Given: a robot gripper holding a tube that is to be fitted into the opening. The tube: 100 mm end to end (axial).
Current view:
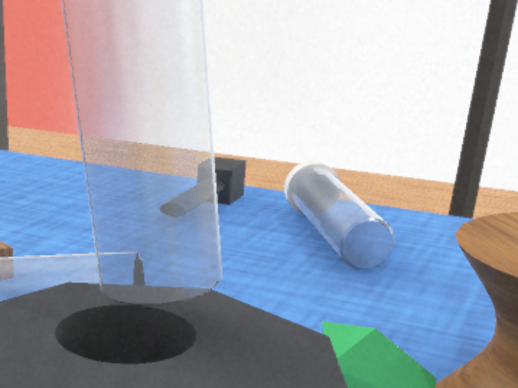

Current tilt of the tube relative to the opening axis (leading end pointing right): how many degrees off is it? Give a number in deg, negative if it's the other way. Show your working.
Leading end at (161, 284)
50 mm back along its center line: (133, 14)
If it were straight, that would be at (173, 11)
The difference has a component of 39.7 px left
At about 5.85 px/mm, that's 39.7 / 5.85 = 6.8 mm
Its upper end leans asin(6.8 / 50) = 8° that way, so its leading end points right
Final answer: +8

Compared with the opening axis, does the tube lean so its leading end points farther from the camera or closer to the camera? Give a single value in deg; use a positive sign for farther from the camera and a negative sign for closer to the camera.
0

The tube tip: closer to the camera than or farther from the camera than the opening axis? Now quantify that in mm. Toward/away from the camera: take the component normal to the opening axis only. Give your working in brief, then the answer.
Leading end at (161, 284), opening at (125, 332)
Gap along the axis ≈ 8.4 mm
Pushed straight in, it lands at (159, 323)
Its miss has a component of 9.8 px farther from the camera
Scale that way ≈ 2.07 px/mm
Offset = 9.8 / 2.07 = 4.7 mm
Final answer: Farther, 4.7 mm

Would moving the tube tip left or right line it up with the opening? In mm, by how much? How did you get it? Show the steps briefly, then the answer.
Leading end at (161, 284), opening at (125, 332)
Gap along the axis ≈ 8.4 mm
Pushed straight in, it lands at (159, 323)
Its miss has a component of 33.6 px right
Scale that way ≈ 5.04 px/mm
Offset = 33.6 / 5.04 = 6.7 mm
Final answer: Left, 6.7 mm
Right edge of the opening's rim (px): (196, 334)
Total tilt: 8°
